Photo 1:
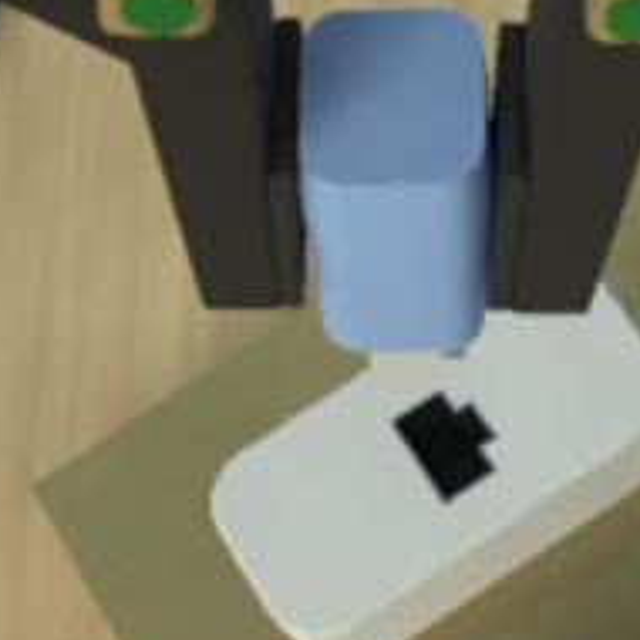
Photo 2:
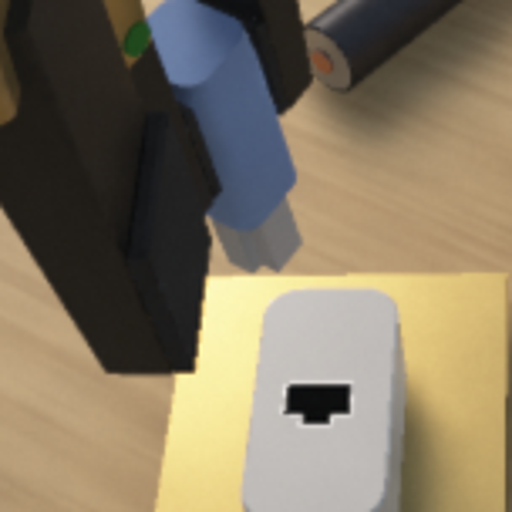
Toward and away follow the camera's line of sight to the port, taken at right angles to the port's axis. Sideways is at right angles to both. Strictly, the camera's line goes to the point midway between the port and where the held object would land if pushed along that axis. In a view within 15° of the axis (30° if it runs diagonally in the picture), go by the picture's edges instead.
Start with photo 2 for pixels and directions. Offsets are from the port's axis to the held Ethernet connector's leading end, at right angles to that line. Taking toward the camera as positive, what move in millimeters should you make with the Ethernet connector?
-0.7 mm

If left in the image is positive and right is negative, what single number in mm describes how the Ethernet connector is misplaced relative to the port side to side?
+3.8 mm

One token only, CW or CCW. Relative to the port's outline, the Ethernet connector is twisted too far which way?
CW

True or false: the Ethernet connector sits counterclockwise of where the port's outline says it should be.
False.

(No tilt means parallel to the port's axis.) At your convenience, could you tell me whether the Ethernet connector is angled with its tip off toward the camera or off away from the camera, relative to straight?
Away

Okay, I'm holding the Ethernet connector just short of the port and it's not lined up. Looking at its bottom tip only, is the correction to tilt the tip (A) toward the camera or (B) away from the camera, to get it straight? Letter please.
A

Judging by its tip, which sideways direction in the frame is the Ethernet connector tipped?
Right

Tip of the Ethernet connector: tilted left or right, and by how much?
Right by 5°
